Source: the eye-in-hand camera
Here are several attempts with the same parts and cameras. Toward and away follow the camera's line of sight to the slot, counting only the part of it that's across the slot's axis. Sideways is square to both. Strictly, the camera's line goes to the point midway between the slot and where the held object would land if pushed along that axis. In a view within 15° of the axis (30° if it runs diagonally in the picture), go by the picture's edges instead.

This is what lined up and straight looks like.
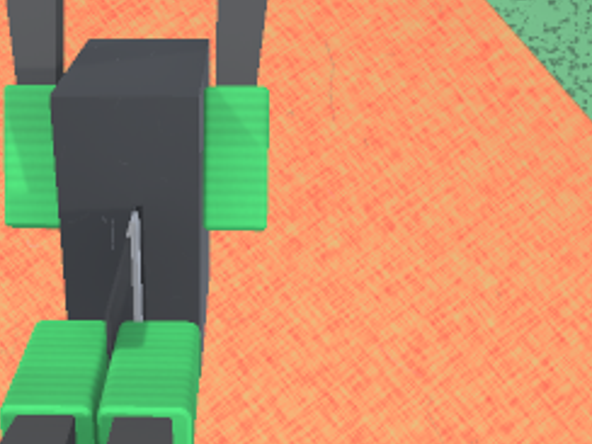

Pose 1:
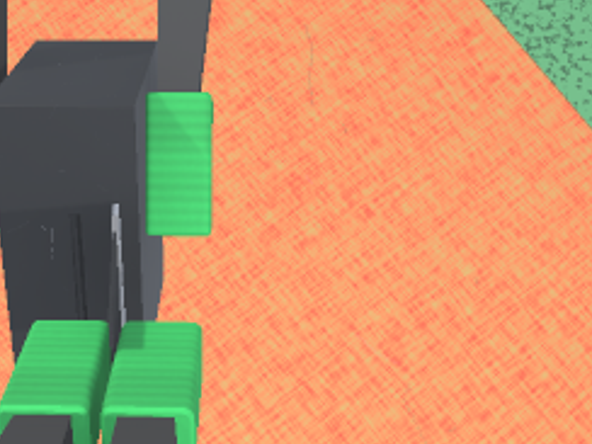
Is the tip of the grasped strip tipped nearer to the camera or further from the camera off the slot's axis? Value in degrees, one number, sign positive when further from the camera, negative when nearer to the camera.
0

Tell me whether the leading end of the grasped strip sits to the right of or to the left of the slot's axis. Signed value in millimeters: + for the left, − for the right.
-5

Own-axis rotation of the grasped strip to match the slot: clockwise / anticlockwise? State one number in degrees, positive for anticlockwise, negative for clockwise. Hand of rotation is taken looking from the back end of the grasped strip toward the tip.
0

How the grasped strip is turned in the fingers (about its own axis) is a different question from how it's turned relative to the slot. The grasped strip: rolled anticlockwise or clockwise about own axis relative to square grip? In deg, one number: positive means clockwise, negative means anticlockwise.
0

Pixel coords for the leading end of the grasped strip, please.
[119, 263]

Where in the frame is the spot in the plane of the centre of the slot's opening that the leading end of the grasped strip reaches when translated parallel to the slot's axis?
[119, 262]

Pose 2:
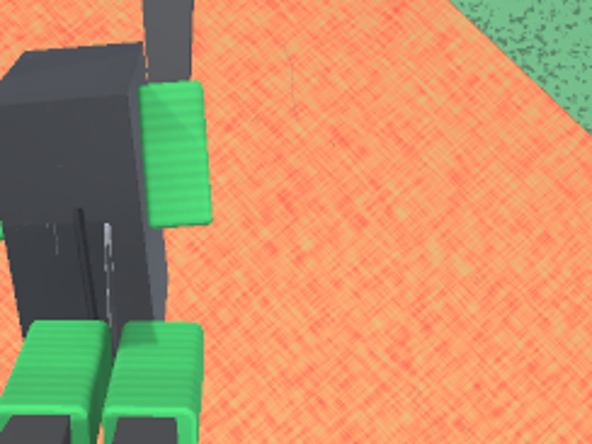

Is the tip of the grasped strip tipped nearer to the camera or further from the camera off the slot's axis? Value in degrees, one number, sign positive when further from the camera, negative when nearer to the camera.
5

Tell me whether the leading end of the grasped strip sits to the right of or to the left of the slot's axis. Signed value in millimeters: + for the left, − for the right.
-4

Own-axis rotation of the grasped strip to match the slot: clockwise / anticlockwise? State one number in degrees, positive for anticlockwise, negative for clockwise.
4

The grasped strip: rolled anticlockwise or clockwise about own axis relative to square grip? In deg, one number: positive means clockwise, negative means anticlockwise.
0

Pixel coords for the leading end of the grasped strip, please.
[109, 284]

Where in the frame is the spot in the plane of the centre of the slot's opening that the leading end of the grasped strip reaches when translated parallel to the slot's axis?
[110, 279]

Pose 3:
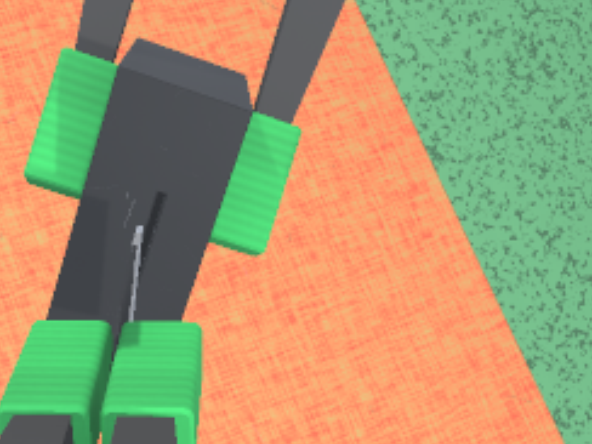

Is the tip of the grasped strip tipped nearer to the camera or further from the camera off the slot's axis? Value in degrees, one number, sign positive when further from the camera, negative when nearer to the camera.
0

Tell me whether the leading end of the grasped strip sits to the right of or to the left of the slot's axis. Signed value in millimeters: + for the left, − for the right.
0

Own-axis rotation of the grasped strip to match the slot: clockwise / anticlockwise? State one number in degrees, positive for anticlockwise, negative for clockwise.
-11

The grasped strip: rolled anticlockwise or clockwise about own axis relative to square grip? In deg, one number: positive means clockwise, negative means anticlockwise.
7

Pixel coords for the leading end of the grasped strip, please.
[133, 285]

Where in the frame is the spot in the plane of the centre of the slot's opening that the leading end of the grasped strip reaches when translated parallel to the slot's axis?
[137, 268]

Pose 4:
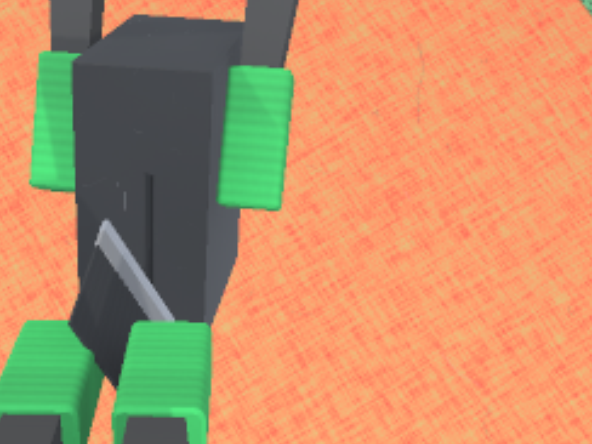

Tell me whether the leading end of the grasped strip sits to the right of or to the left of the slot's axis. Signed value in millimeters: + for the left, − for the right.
-2

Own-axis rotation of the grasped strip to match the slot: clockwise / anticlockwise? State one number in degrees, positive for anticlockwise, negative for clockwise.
-33

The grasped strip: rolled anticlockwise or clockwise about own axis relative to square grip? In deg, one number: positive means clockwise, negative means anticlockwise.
-31

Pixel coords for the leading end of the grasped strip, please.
[139, 272]

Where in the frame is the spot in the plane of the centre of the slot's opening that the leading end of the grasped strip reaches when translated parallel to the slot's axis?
[152, 249]

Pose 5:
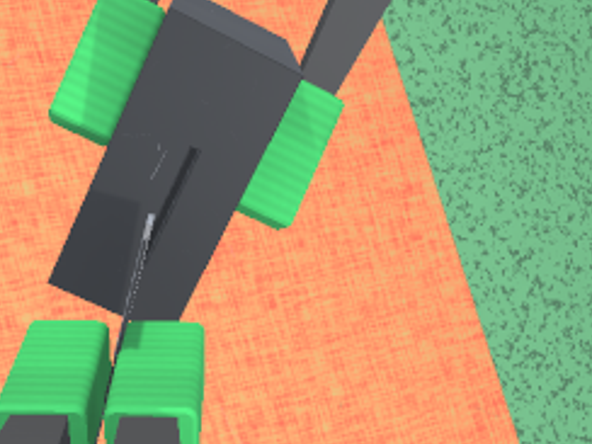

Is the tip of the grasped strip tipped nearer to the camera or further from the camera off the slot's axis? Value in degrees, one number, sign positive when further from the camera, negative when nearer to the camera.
-4

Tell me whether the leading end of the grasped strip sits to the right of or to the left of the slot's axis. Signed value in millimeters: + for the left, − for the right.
3

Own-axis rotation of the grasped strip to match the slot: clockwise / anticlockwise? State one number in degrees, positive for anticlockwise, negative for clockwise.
-11

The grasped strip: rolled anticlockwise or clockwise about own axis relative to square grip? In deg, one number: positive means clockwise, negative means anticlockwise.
15

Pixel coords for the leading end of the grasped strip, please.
[137, 272]

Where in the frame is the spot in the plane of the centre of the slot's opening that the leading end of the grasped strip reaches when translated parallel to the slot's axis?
[138, 265]

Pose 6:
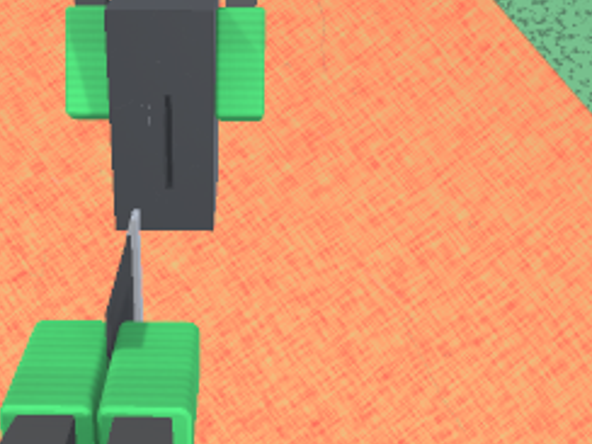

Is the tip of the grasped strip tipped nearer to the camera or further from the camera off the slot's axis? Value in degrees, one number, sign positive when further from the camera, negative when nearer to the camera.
0

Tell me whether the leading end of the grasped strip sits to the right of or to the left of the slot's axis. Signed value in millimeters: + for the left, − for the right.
0

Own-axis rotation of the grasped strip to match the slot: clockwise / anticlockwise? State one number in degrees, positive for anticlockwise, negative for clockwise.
0

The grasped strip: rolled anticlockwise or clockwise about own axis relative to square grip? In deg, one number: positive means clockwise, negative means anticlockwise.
0

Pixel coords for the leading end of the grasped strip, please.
[138, 269]

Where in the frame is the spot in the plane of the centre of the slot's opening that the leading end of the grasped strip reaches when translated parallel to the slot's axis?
[167, 143]

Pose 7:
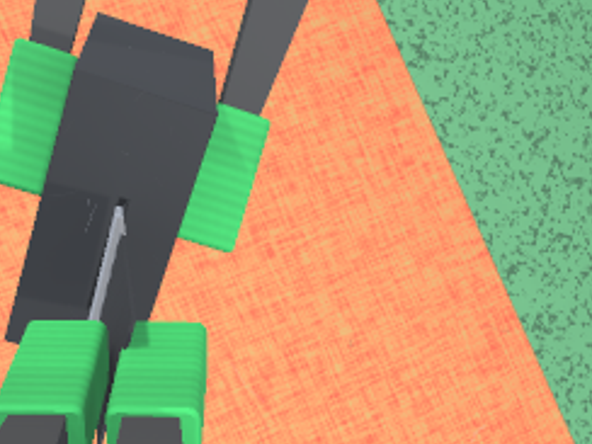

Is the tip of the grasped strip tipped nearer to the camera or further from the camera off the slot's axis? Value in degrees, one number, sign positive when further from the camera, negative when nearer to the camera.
-1

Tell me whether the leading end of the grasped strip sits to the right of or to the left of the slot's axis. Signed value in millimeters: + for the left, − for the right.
0

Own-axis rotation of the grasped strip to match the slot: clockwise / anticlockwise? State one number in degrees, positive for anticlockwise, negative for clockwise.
-3

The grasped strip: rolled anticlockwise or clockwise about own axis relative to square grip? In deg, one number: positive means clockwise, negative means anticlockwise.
16

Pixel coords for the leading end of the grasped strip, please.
[104, 264]

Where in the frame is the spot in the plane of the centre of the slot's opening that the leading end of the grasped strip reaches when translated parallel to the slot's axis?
[106, 256]
